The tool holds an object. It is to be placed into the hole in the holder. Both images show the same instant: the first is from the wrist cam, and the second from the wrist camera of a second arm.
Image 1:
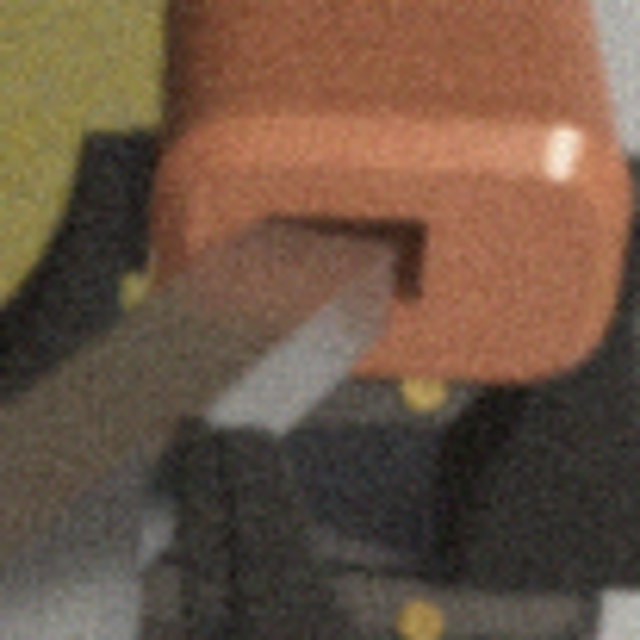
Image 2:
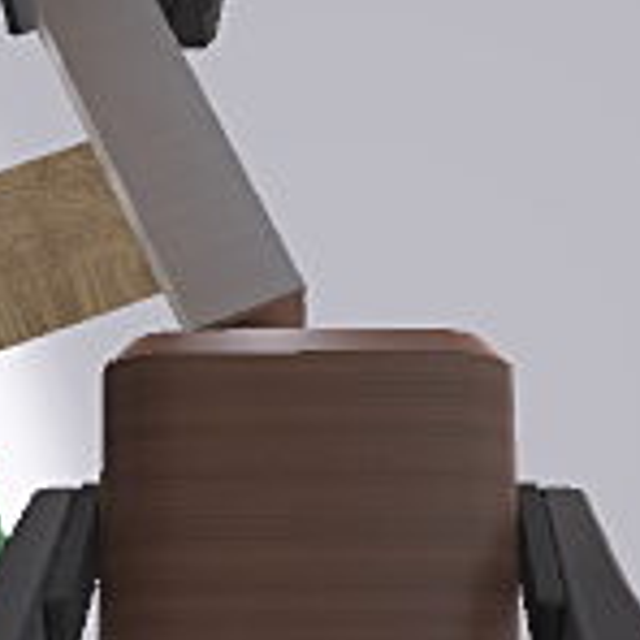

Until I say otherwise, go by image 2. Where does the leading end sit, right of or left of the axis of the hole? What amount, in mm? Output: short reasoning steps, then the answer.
Leading end at (253, 331), hole at (270, 359)
Gap along the axis ≈ 2.6 mm
Pushed straight in, it lands at (253, 362)
Its miss has a component of 16.2 px left
Scale that way ≈ 12.21 px/mm
Offset = 16.2 / 12.21 = 1.3 mm
=> 1.3 mm left
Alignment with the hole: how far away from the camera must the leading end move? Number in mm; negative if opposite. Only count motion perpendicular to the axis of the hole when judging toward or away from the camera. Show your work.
Image 2: leading end at (253, 331), hole at (270, 359)
Image 1: leading end at (323, 274), hole at (341, 261)
Let g be the gap along the axis, d the offset away from image 2's camera, and s the offset to the right in image 2
s ≈ -1.3 mm
In image 2 it looks 2.3 mm out along the axis: 0.97 g - 0.24 d = 2.3
In image 1 it looks 0.8 mm out along the axis: 0.6 g - 0.8 d + 0.06 s = 0.8
Solving: g = 2.6 mm, d = 0.8 mm
=> -0.8
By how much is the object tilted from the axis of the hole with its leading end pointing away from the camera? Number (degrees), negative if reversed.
-17
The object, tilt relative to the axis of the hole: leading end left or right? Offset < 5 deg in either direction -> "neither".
right
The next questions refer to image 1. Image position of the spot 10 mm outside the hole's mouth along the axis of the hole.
(345, 352)
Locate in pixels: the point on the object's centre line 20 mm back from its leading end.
(201, 376)
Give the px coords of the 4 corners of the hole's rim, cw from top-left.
(261, 212), (430, 219), (419, 308), (254, 302)
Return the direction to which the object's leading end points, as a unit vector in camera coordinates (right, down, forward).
[0.45, -0.35, 0.82]
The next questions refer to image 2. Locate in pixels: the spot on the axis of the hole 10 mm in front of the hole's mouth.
(270, 242)
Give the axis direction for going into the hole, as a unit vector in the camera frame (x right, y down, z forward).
[0.01, 0.98, -0.20]
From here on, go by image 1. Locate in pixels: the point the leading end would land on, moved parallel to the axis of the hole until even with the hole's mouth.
(322, 251)
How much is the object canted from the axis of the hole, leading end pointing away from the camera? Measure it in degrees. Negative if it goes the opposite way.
18
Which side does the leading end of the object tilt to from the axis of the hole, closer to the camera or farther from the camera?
farther
